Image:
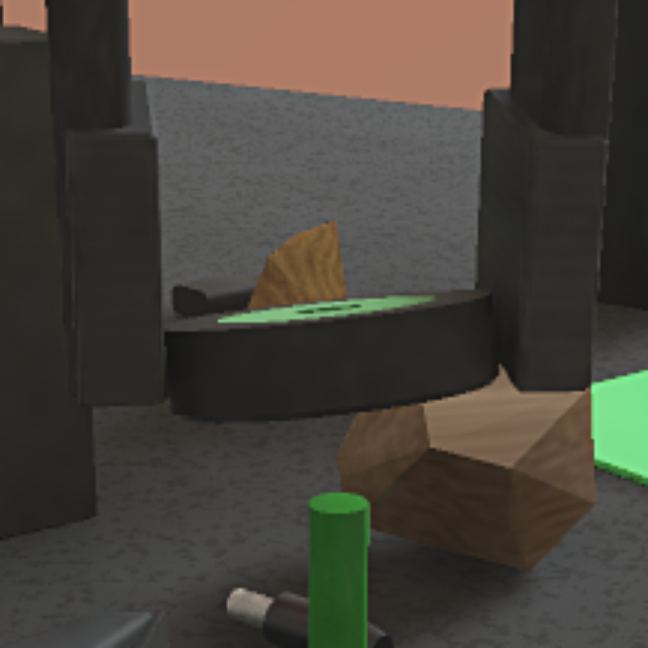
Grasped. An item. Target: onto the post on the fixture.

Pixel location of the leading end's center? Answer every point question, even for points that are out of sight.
(338, 396)

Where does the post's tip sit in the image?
(338, 502)

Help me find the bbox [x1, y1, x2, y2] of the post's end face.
[308, 492, 368, 513]

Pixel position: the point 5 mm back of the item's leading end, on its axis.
(332, 351)

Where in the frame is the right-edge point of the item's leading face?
(500, 378)

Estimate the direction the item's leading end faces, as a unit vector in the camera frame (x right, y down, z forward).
[0.09, 0.98, 0.17]

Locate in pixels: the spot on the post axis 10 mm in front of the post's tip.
(338, 417)

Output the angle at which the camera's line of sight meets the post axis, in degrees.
69°

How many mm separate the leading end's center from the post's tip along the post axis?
12 mm

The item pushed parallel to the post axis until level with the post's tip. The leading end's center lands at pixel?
(338, 502)

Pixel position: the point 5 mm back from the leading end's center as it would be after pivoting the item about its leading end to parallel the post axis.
(338, 352)

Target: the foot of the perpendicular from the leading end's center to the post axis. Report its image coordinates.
(338, 397)

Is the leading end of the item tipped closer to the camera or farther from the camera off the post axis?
Closer

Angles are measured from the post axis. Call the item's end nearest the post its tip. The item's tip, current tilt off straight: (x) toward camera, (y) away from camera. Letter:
x

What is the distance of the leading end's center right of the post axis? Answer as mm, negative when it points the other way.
0

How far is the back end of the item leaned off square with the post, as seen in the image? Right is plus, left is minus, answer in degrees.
-7°

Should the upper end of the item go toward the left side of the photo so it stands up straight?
No
